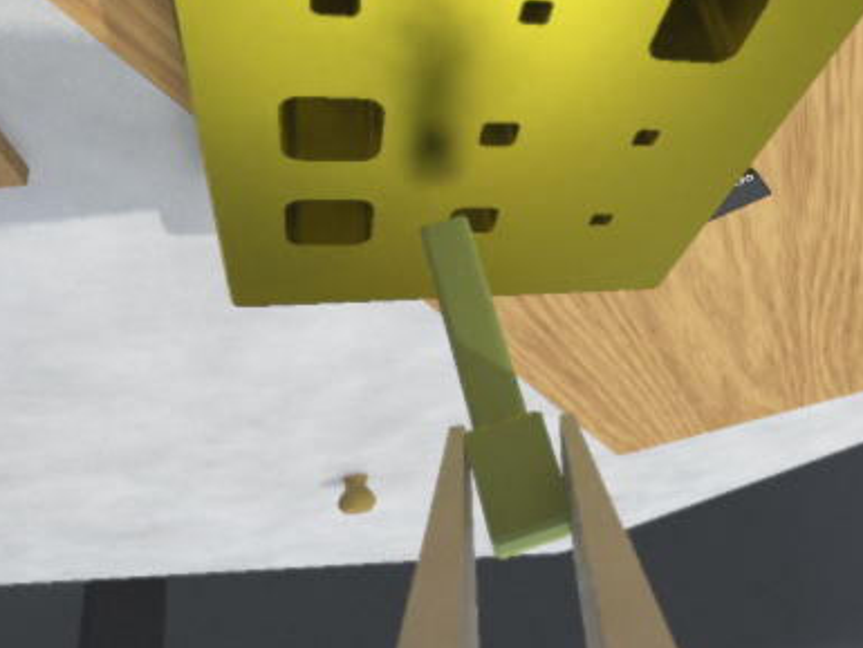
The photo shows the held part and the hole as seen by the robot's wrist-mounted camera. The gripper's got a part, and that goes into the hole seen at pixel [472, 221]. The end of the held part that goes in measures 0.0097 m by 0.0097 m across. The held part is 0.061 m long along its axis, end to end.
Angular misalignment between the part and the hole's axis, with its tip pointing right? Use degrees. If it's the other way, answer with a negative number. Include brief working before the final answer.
Tip at x=445, y=234
50 mm back along its center line: x=514, y=473
If it were straight, that would be at x=478, y=484
The difference has a component of 38.0 px right
At about 5.97 px/mm, that's 38.0 / 5.97 = 6.4 mm
Its tail end leans asin(6.4 / 50) = 7° that way, so its tip points left
Answer: -7
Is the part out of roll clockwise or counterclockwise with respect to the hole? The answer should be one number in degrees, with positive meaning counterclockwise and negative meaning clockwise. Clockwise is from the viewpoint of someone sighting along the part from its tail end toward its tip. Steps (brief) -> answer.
Across its tip, its midline runs from x=421, y=240 to x=468, y=228
Matched to the hole, that would run from x=421, y=236 to x=468, y=231
So it's rolled about 14° counterclockwise
Answer: 14
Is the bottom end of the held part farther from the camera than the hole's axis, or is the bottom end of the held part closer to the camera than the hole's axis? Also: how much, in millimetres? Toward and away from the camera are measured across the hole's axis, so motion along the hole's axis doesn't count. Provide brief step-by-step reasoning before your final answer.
Tip at x=445, y=234, hole at x=472, y=221
Gap along the axis ≈ 11.4 mm
Pushed straight in, it lands at x=439, y=187
Its miss has a component of 38.6 px closer to the camera
Scale that way ≈ 2.56 px/mm
Offset = 38.6 / 2.56 = 15.1 mm
Answer: closer, 15.1 mm
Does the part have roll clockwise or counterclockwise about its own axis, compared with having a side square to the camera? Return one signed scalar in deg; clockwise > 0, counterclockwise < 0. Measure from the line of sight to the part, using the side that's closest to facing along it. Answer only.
3
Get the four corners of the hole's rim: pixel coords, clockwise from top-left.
x=452, y=208, x=500, y=208, x=491, y=233, x=446, y=234
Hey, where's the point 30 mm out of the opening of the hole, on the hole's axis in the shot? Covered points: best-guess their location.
x=491, y=344
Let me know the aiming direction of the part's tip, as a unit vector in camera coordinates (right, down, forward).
[-0.31, -0.82, 0.48]
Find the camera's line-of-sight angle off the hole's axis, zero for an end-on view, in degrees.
58°
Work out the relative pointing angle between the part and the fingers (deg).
31°
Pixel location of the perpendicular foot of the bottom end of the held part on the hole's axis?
x=479, y=265
